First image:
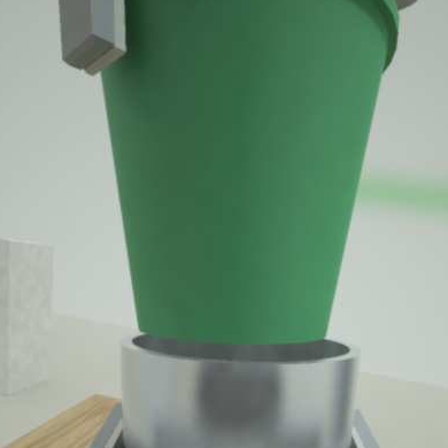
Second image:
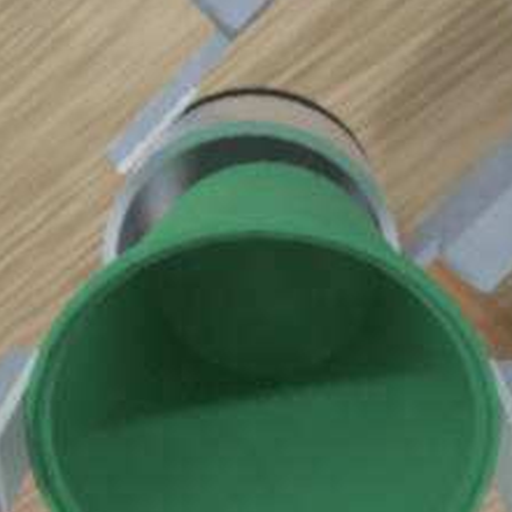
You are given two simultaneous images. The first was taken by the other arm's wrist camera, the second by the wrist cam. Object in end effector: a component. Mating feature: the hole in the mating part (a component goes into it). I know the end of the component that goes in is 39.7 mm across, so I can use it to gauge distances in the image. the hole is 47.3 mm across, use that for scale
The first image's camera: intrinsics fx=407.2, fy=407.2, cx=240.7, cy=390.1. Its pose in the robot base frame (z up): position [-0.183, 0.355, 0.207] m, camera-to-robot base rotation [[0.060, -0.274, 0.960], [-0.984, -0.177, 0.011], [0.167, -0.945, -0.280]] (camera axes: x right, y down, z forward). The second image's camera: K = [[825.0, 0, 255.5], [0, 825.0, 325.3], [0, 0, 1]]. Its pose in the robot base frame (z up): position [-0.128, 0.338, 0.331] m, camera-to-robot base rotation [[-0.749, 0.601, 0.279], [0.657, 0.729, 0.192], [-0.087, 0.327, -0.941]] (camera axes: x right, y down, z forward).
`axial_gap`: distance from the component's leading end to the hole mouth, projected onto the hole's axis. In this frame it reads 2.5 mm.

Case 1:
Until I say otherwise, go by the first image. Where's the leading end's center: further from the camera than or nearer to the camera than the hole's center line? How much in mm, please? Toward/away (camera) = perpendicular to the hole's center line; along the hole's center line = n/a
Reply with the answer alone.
1.7 mm nearer
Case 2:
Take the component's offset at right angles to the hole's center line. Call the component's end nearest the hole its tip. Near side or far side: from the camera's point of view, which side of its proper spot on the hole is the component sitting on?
Near side
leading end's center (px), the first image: (232, 330)
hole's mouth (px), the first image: (241, 341)
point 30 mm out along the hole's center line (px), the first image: (247, 194)
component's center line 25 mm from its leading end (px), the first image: (236, 205)
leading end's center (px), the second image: (265, 276)
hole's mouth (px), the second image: (250, 269)
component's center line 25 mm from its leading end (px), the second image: (263, 342)
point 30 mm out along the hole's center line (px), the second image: (245, 348)
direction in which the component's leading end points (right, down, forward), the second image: [0.02, -0.43, 0.90]
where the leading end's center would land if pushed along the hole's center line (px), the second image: (265, 270)
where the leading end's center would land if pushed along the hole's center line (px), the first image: (232, 342)
